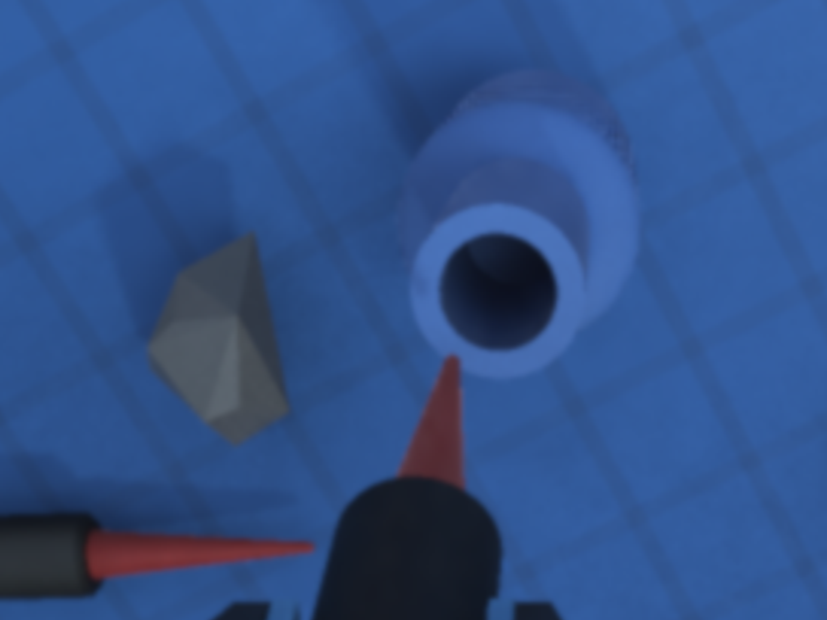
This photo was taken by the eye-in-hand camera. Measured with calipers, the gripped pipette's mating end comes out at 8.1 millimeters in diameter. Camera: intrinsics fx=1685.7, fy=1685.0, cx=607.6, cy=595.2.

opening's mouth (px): (498, 292)
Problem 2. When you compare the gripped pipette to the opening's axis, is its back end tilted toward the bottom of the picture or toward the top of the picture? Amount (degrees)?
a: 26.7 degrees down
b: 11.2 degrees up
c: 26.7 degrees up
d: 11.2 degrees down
d
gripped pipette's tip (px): (452, 361)
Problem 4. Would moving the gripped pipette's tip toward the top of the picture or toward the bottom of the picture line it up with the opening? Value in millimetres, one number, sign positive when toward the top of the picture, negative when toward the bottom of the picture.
5.9
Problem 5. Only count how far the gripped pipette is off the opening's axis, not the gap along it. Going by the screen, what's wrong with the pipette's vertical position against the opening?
It's low
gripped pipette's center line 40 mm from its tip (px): (415, 563)
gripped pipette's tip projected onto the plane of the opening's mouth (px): (457, 347)
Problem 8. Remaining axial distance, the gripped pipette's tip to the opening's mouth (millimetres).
Can't tell exactly when looking along the axis: about 0 to 16 mm. A look from the side would help.
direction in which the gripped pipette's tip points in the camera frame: [0.00, -0.54, 0.84]
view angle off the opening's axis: 12.0 degrees
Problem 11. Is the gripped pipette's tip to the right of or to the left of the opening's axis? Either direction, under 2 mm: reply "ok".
left
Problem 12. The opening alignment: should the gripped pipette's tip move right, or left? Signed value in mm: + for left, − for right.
-4.5
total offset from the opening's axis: 7.4 mm
